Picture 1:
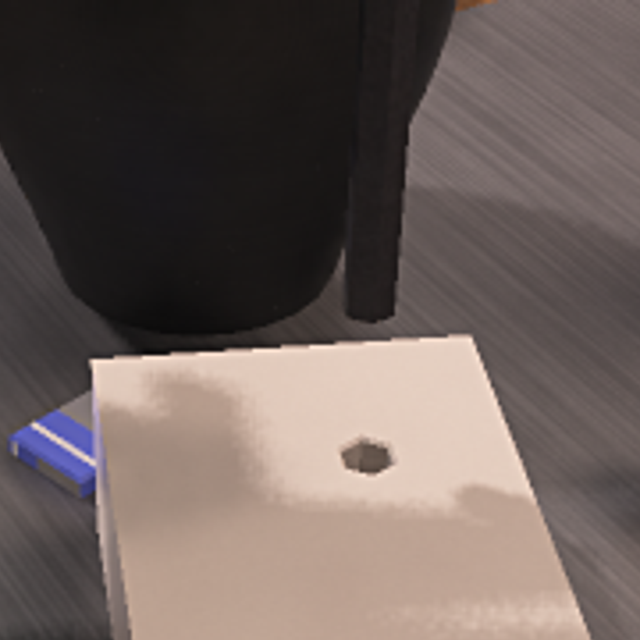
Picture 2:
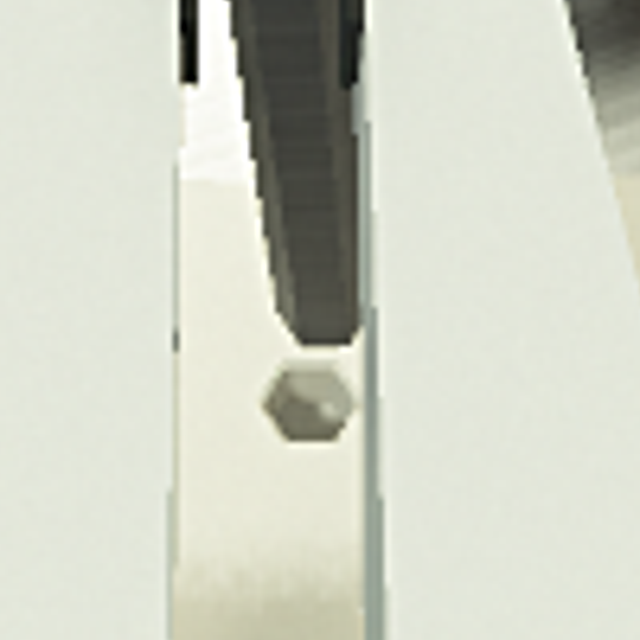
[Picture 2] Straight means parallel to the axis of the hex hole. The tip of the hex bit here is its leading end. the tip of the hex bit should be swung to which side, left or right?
left

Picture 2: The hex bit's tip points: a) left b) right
b

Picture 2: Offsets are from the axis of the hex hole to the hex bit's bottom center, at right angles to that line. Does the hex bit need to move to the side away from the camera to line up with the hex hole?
Yes

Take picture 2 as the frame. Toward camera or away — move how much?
1.7 mm away from the camera.
